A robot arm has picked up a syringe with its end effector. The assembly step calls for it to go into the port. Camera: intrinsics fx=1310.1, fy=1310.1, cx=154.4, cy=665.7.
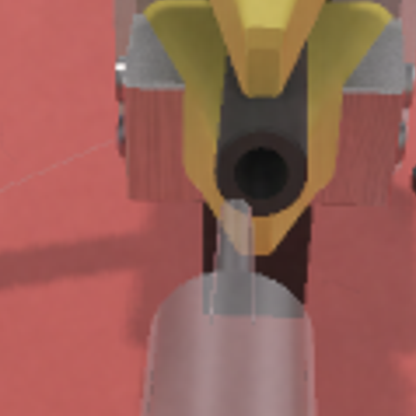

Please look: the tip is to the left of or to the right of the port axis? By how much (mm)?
Left, 2 mm
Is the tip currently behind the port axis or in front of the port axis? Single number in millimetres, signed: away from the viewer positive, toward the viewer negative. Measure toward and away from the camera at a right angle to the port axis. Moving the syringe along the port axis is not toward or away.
-5
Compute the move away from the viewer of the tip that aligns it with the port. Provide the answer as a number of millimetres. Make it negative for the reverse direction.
5
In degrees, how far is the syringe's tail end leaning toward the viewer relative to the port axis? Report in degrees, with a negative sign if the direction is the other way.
-2
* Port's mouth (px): x=261, y=174
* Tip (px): x=236, y=213
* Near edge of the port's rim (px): x=262, y=147
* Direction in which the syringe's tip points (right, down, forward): [0.06, -0.74, 0.66]
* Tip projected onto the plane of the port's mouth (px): x=242, y=129
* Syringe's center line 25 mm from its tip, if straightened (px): x=223, y=369
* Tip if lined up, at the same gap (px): x=256, y=261
